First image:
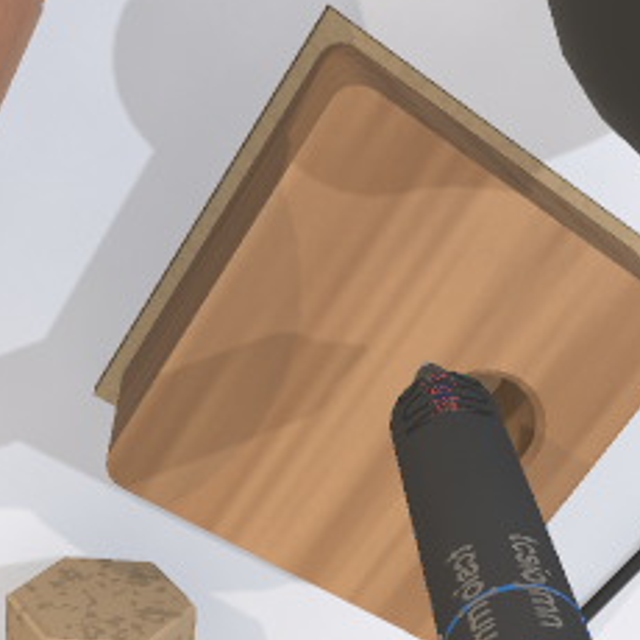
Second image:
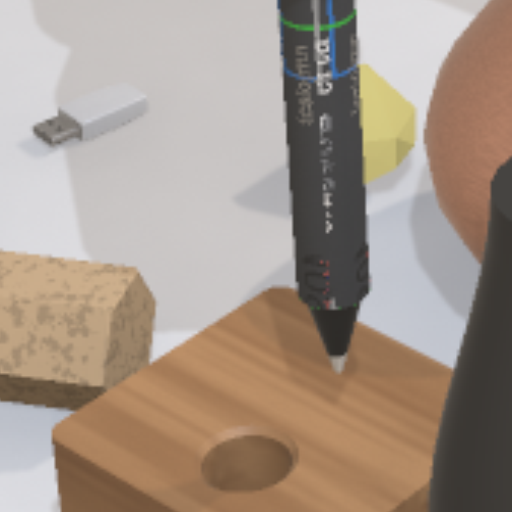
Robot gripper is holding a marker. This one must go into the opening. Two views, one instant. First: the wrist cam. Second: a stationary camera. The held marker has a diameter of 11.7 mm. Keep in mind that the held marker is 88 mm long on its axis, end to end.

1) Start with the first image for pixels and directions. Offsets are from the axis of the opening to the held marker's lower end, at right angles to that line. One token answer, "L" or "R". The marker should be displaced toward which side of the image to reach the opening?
R

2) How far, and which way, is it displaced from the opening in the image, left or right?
3.9 mm left

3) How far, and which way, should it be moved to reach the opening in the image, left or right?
3.9 mm right

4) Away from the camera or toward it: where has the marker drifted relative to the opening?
Toward it

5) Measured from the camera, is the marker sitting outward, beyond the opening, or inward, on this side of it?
Inward

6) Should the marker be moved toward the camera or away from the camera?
away from the camera
